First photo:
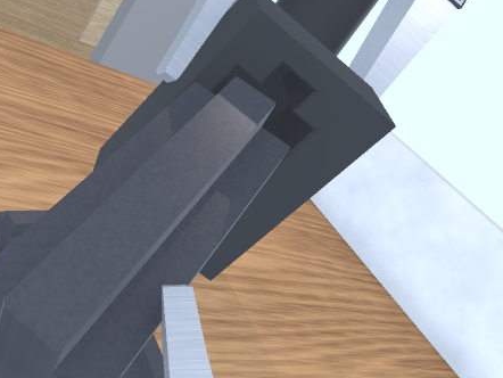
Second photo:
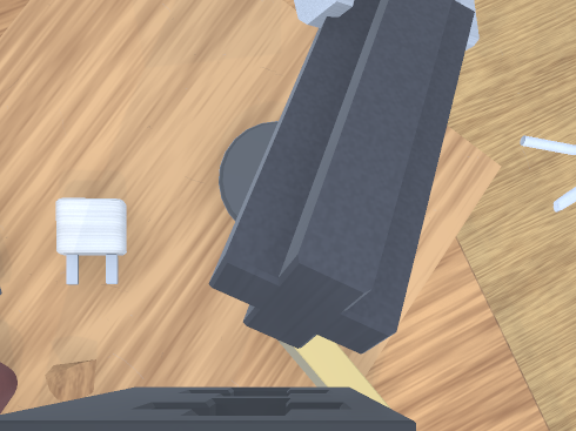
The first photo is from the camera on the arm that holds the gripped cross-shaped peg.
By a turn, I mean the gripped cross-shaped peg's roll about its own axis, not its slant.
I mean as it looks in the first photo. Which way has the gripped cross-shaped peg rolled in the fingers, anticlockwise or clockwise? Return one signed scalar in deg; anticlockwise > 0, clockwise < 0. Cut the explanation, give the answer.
-20
